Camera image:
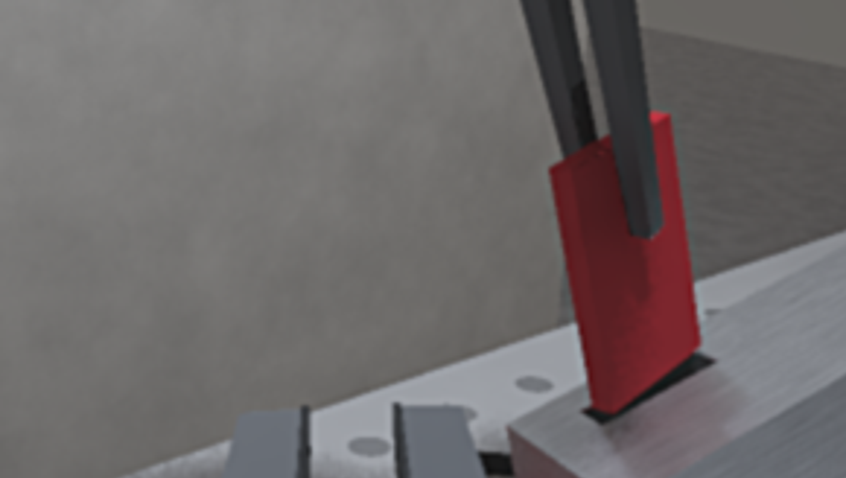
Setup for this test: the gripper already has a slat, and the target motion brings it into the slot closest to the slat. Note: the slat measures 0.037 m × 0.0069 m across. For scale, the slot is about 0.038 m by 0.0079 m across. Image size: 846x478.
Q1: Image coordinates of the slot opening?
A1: (650,385)
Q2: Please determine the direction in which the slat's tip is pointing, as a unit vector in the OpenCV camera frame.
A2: [0.20, 0.89, 0.41]
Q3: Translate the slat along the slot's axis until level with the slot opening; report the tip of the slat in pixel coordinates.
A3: (649,385)
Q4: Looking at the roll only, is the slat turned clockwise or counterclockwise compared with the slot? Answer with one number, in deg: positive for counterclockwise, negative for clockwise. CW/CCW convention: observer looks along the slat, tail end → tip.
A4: +12
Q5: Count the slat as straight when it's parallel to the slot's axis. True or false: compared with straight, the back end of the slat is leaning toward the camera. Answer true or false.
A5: false
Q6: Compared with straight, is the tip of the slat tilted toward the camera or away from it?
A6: The tip is tilted 4° toward the camera.
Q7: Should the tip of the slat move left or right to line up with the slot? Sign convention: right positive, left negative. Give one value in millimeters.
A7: +0.2
